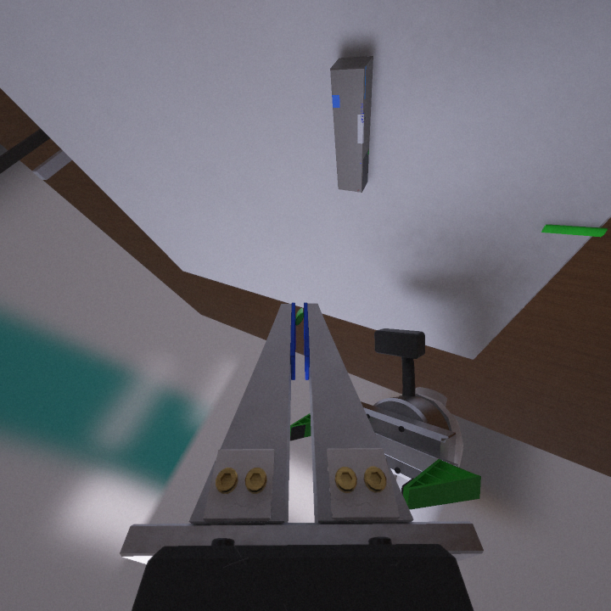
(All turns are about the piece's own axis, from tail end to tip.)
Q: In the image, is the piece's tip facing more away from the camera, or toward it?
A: away

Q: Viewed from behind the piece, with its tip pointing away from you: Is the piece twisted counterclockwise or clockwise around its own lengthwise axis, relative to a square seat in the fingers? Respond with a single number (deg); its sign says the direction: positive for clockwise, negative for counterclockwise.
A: 29
